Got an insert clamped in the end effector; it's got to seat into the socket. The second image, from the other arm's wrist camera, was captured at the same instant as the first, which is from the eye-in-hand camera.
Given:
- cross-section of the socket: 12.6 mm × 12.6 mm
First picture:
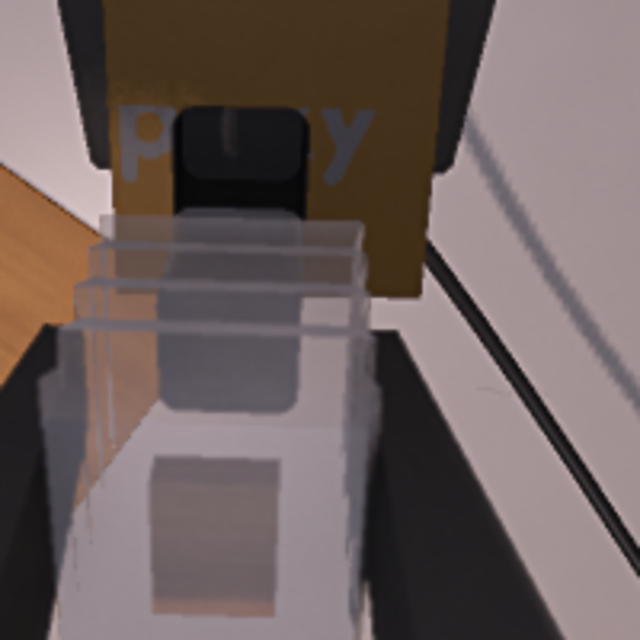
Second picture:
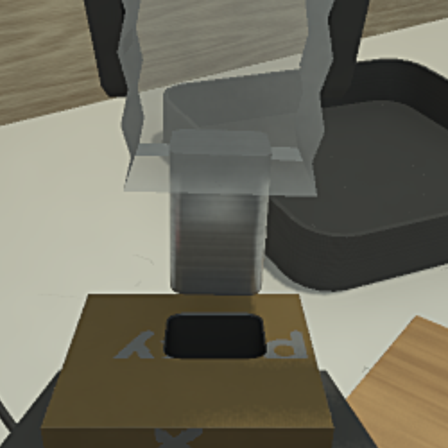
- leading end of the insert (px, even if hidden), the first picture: (237, 265)
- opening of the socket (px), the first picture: (240, 173)
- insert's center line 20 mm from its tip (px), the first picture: (226, 365)
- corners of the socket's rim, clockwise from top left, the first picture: (173, 108), (308, 110), (303, 235), (175, 233)
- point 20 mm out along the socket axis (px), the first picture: (236, 262)
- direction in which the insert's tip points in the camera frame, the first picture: [0.04, -0.52, 0.85]
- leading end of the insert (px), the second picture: (215, 277)
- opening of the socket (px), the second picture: (214, 334)
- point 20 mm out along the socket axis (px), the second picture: (215, 177)
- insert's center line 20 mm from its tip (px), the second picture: (221, 120)
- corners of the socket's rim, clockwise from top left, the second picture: (168, 313), (260, 313), (266, 357), (163, 357)
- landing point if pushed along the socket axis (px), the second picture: (215, 310)
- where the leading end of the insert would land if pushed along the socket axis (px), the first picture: (238, 244)

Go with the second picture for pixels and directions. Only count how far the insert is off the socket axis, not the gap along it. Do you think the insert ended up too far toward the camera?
No

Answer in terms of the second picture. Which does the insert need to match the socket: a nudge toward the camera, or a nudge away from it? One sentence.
It needs a nudge toward the camera.

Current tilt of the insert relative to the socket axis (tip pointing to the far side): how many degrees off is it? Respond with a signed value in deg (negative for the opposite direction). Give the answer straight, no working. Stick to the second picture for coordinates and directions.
1

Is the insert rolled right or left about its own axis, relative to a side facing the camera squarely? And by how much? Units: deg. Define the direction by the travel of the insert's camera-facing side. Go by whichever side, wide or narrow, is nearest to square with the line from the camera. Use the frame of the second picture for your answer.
1 degree right
